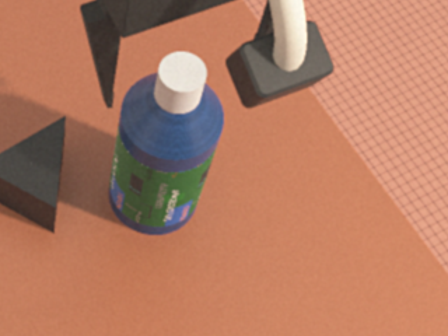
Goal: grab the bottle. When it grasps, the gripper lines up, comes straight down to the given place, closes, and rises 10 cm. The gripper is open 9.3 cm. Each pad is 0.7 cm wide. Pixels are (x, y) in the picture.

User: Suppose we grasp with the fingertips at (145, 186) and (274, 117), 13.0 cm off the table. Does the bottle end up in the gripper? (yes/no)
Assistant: no
